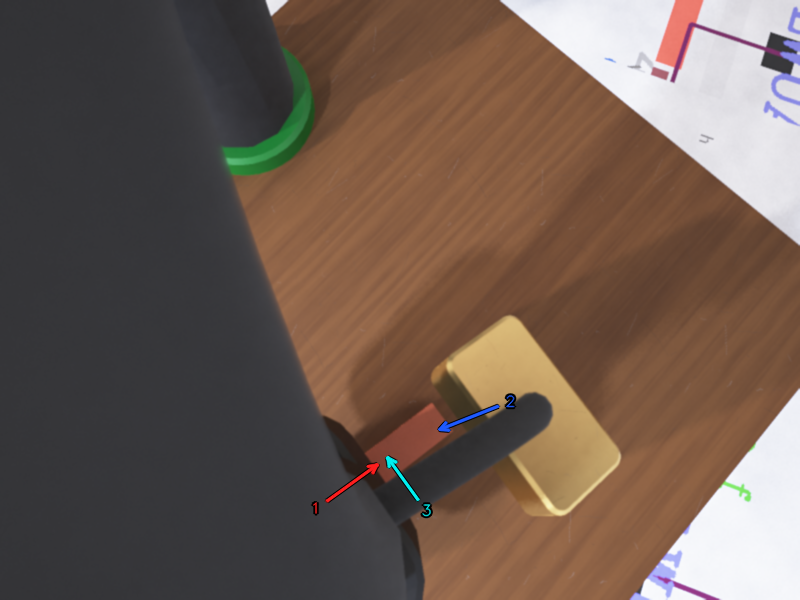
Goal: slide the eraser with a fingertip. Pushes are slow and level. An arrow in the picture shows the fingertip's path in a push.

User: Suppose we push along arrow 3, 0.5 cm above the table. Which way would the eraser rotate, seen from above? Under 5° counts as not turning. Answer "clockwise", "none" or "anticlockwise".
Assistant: clockwise
